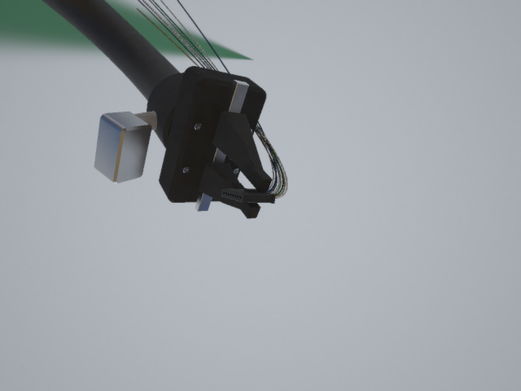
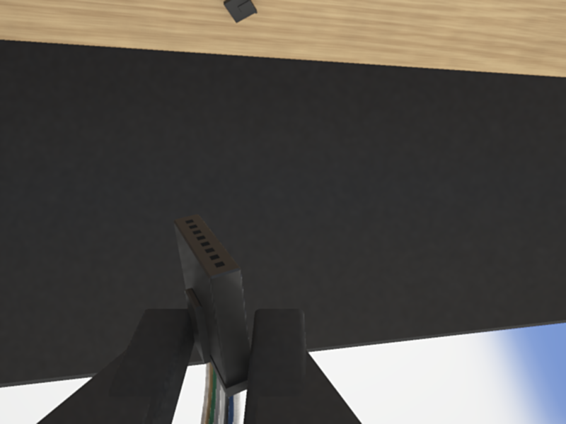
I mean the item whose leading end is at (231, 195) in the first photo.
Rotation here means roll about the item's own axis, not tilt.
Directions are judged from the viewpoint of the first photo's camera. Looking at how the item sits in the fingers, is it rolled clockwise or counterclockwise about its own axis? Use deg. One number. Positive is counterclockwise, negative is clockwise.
27

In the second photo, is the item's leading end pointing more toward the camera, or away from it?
toward
